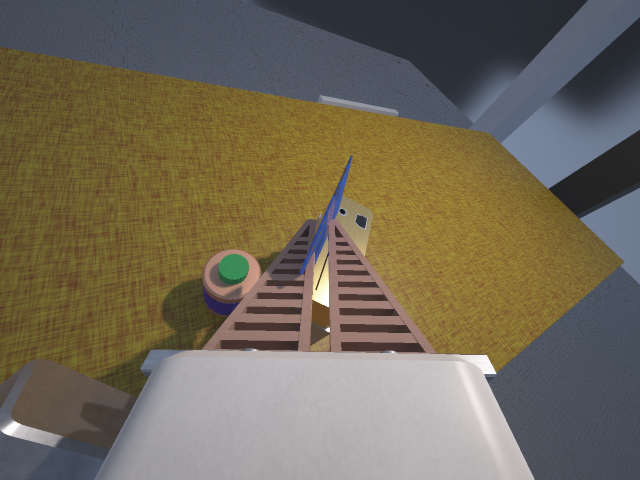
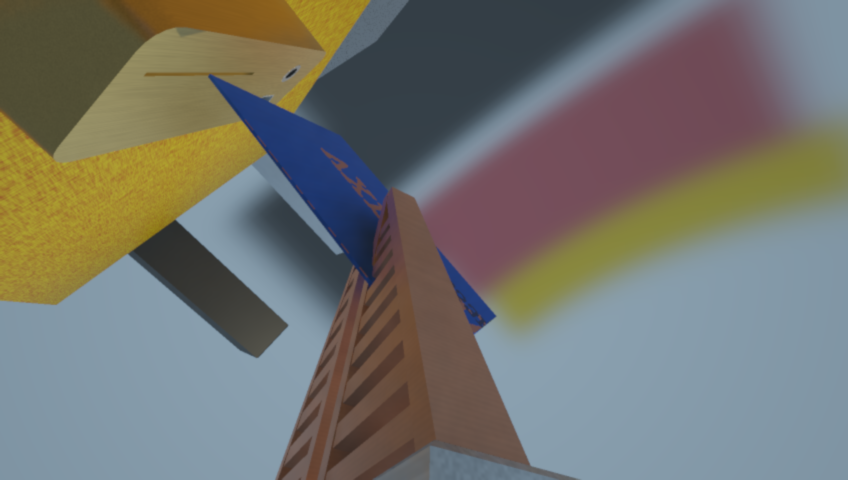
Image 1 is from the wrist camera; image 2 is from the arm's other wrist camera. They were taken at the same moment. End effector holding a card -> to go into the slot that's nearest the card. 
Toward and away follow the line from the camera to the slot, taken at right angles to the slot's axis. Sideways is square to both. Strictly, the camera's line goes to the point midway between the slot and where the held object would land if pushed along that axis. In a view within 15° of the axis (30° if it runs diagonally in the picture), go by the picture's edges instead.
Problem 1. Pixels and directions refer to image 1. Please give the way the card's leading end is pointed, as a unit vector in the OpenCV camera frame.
[-0.01, 0.18, 0.98]
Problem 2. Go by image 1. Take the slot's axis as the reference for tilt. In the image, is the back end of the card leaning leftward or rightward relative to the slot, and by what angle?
Leftward, 3°
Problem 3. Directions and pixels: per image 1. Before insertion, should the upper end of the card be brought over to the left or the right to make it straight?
right
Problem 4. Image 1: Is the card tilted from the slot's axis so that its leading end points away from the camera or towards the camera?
away
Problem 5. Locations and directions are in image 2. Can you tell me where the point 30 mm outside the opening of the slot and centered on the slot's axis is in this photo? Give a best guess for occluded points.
(284, 155)
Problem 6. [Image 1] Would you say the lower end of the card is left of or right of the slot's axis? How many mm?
left, 10 mm
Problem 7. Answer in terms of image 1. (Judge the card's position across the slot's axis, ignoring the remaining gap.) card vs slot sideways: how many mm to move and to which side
10 mm, right
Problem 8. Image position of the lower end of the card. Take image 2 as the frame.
(287, 111)
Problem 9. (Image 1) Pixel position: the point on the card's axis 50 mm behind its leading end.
(325, 229)
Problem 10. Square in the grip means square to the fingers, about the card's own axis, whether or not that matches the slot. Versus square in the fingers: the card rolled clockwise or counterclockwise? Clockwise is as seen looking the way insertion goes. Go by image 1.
clockwise
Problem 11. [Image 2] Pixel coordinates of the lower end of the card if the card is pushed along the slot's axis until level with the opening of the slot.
(235, 50)
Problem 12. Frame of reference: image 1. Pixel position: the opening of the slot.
(325, 261)
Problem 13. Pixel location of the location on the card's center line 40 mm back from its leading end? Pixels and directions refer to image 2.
(364, 203)
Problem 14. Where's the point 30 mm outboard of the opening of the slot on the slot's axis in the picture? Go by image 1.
(340, 243)
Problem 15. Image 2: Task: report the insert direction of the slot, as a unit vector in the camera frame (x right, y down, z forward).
[-0.61, -0.73, -0.30]
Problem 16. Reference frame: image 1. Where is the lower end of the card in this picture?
(324, 242)
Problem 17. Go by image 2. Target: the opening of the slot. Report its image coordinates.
(211, 74)
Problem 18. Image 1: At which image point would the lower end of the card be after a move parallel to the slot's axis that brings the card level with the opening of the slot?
(315, 255)
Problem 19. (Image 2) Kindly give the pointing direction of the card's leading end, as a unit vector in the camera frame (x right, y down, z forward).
[-0.63, -0.73, 0.26]
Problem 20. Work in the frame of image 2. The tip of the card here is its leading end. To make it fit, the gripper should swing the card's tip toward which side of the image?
Left
